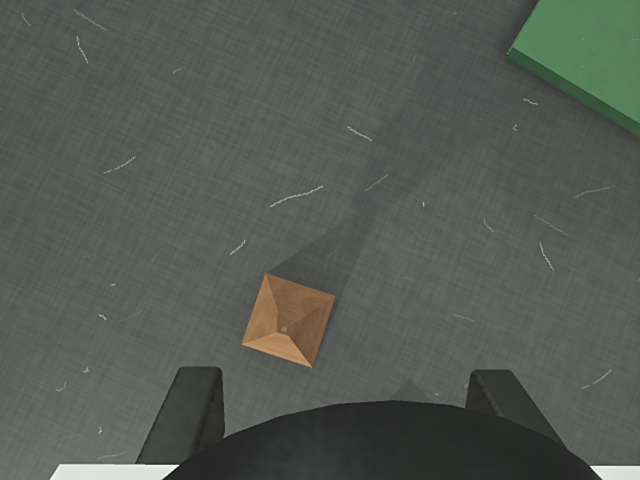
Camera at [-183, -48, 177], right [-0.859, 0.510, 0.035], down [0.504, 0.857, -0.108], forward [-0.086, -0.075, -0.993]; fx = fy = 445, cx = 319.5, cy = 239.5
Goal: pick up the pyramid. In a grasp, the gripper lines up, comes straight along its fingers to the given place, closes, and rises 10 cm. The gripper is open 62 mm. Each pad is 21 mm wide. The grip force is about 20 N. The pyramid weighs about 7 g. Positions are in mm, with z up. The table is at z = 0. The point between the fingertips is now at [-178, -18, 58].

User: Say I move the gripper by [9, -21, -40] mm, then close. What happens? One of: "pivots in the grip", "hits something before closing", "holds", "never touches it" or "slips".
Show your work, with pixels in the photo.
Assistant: Open fingertips: [193, 330] and [369, 332]
Their height above the table: 18 mm
Way in: clear.
The fingers overlap it by 18 mm from their tips.
Width at the pads: 17 mm
Once gripped, the pads press on it about 25° from head-on.
Weight: about 7 g
Center of mass: [287, 322]
The pads can hold that.
Answer: holds

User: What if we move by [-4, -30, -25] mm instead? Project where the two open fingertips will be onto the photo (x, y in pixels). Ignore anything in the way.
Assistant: [203, 286] and [396, 289]

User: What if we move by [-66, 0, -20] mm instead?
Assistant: [419, 269] and [613, 273]
